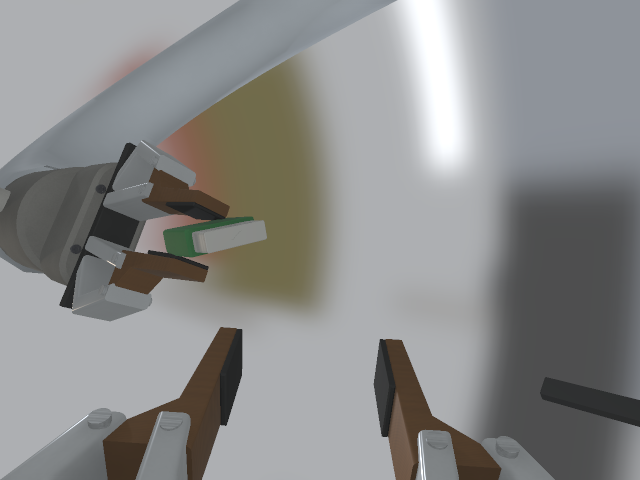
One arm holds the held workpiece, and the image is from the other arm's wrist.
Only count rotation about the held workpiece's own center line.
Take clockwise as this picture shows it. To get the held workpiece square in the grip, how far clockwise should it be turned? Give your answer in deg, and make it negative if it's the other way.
+32
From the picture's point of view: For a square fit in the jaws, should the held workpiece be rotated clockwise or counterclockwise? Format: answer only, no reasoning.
clockwise
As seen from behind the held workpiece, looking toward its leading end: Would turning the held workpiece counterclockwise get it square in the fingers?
yes
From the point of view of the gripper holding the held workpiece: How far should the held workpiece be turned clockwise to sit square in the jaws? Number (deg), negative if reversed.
-32
